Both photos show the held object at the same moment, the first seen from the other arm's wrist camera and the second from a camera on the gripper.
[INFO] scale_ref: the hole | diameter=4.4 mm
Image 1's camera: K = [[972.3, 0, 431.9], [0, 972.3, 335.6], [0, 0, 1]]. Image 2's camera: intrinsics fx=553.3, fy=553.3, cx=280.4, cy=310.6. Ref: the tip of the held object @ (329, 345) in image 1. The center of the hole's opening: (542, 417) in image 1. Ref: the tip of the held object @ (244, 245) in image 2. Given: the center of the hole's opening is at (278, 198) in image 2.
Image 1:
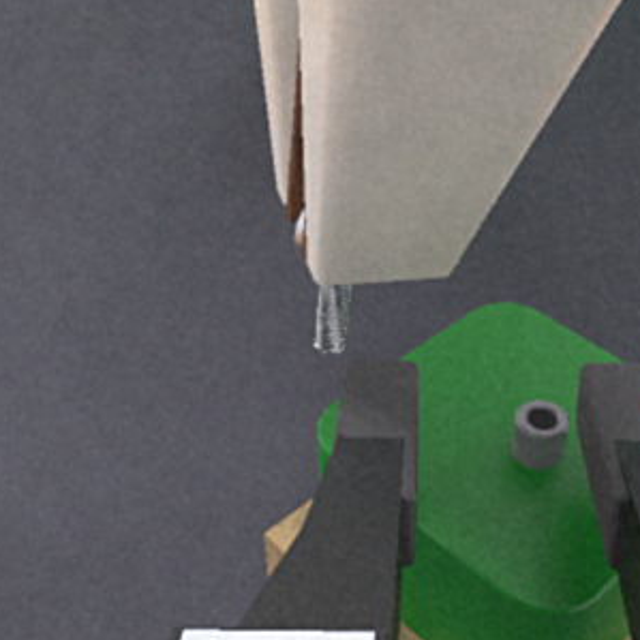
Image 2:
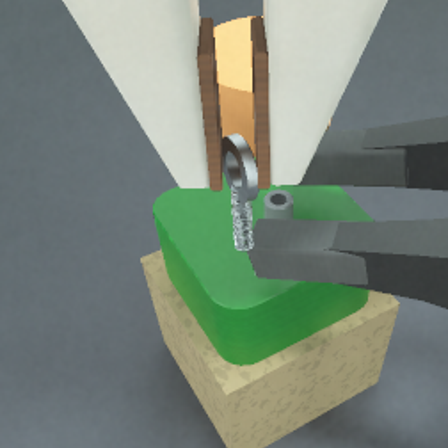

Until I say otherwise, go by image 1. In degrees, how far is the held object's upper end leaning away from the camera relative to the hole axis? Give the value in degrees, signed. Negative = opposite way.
1.6
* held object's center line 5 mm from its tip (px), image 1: (332, 316)

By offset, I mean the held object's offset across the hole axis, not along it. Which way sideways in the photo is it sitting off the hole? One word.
left

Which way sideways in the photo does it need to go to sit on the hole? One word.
right
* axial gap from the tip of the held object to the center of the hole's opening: 12.7 mm
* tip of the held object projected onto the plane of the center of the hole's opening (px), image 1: (331, 413)
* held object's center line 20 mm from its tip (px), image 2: (239, 162)
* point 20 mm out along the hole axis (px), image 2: (279, 132)
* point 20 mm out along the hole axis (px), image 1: (561, 309)

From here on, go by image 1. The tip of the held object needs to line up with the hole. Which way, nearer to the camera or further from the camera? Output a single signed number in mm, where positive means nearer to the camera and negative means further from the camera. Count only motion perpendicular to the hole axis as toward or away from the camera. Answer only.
-2.3
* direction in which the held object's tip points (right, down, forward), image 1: [-0.14, 0.77, 0.63]
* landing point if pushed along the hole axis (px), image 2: (246, 284)

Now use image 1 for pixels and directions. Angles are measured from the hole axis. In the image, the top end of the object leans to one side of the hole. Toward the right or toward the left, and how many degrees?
Toward the right, 5.1°

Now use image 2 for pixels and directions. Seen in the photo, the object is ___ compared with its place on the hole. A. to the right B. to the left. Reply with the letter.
B

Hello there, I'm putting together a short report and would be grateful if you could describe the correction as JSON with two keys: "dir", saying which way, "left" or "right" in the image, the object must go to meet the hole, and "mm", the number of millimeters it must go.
{"dir": "right", "mm": 8.3}

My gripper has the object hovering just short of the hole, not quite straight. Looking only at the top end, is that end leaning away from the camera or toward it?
Away from the camera.

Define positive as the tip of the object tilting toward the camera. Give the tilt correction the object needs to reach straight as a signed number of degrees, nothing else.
-5.3
